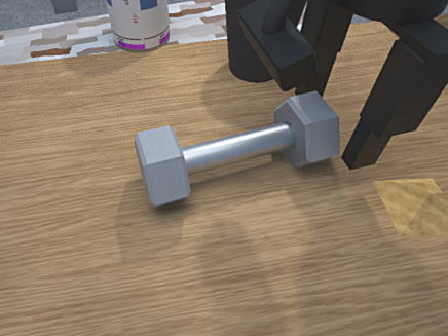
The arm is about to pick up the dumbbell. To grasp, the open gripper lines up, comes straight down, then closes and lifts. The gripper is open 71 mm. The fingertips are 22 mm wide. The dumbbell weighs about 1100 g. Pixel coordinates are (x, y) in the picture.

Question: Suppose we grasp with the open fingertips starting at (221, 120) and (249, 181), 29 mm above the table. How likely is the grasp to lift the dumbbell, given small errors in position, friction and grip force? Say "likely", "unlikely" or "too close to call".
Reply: too close to call
